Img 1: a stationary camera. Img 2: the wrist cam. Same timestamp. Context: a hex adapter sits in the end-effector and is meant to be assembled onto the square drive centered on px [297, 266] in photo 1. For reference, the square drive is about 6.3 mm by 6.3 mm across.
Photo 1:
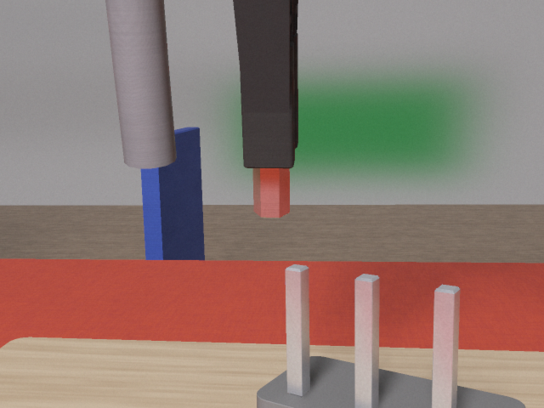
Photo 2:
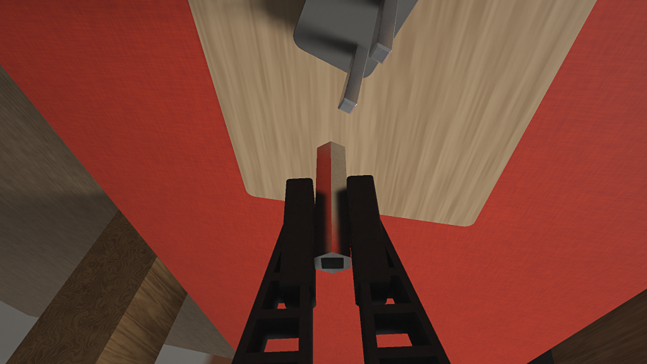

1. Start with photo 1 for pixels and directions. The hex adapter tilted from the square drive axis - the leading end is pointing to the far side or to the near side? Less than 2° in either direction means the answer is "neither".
far side
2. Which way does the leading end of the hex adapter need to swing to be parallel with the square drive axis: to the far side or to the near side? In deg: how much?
11° to the near side
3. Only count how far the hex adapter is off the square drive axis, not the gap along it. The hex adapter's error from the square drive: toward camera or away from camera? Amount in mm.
Away from camera, 4.3 mm.
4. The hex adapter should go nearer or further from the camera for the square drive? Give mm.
Nearer, 4.3 mm.
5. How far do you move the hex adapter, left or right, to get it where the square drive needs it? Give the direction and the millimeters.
8.5 mm right
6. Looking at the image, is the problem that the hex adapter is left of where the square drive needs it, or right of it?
It's left of it.
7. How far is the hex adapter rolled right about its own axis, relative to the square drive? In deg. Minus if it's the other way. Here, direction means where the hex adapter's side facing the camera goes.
26
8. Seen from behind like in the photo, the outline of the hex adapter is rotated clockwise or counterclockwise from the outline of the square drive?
counterclockwise
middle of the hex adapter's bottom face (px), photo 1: (271, 212)
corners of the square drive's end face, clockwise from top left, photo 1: (286, 267), (294, 263), (307, 265), (299, 269)
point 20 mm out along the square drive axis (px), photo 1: (296, 210)
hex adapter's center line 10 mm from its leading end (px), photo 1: (271, 185)
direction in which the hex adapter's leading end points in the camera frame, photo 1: [0.01, 0.93, 0.36]
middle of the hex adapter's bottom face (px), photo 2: (331, 152)
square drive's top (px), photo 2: (346, 107)
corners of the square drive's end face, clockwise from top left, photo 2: (344, 100), (355, 105), (349, 114), (338, 109)
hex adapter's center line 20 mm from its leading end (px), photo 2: (331, 190)
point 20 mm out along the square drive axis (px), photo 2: (339, 139)
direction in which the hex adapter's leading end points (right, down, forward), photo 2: [0.01, -0.73, 0.68]
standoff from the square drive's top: 18.6 mm
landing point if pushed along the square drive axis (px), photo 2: (338, 123)
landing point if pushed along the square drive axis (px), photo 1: (272, 263)
